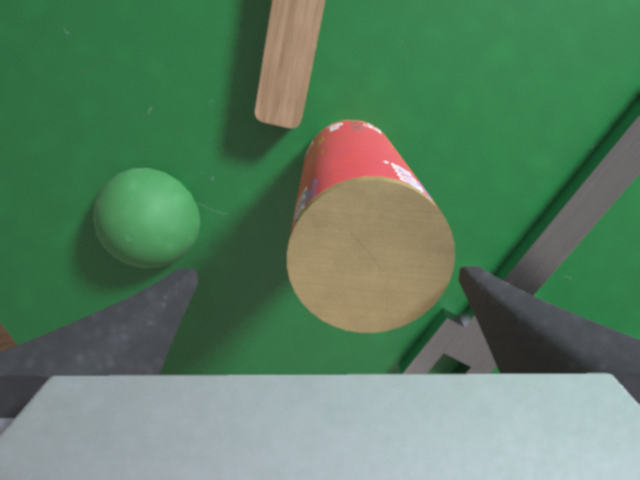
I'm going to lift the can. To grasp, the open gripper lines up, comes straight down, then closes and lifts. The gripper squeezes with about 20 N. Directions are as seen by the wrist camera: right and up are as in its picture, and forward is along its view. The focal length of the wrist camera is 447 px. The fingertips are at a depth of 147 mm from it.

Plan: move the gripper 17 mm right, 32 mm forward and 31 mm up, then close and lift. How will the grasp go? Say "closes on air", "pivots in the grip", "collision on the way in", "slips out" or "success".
success
